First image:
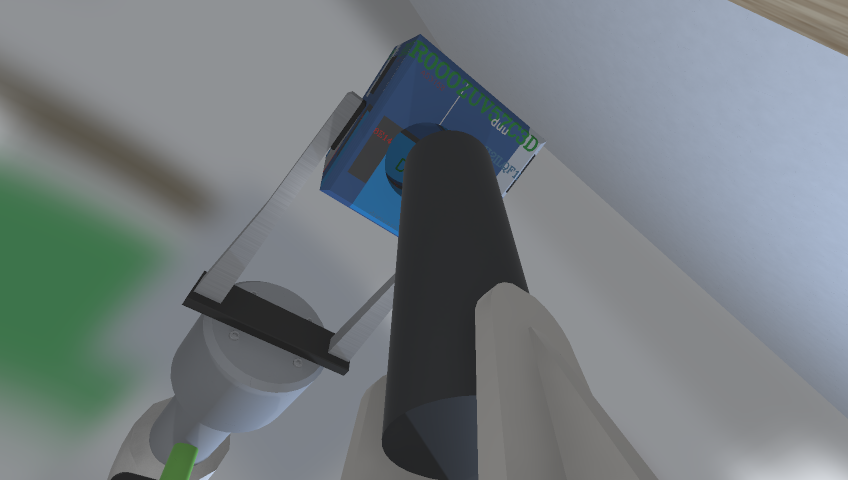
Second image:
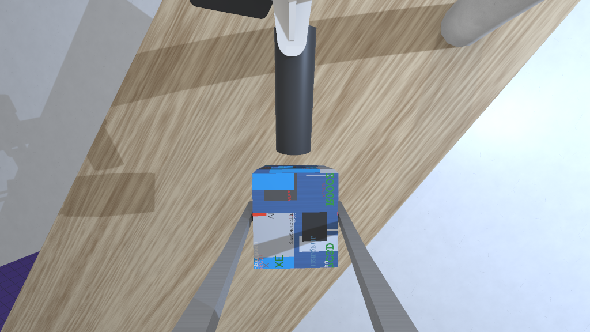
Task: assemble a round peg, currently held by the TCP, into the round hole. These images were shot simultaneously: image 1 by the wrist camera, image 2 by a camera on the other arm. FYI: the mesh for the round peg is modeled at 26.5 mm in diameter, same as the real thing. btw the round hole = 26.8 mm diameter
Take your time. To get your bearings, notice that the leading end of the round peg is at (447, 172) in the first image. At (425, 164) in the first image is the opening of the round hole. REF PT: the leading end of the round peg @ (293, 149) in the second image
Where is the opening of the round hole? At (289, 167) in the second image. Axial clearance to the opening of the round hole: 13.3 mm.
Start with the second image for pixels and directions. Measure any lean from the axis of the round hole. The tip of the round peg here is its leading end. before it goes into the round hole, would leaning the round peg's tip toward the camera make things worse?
no
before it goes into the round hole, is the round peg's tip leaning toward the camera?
no
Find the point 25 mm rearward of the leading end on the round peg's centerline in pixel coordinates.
(293, 116)
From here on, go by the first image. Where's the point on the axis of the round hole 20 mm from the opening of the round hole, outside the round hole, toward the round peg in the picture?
(438, 179)
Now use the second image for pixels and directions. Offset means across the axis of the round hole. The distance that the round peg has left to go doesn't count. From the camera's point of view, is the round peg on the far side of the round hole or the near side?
The far side
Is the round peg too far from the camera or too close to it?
Too far from the camera, by 3 mm.
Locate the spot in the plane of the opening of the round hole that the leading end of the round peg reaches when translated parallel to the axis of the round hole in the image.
(293, 166)
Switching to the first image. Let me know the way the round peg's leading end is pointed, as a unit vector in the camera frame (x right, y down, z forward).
[0.00, -0.62, 0.78]
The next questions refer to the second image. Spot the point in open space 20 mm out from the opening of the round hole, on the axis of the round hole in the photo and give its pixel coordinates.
(289, 140)
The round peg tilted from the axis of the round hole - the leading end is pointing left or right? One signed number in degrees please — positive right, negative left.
-1
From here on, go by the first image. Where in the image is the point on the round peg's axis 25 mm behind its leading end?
(452, 221)
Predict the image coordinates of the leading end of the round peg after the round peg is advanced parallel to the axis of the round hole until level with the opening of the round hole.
(438, 163)
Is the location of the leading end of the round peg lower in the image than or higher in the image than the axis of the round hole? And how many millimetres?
0 mm
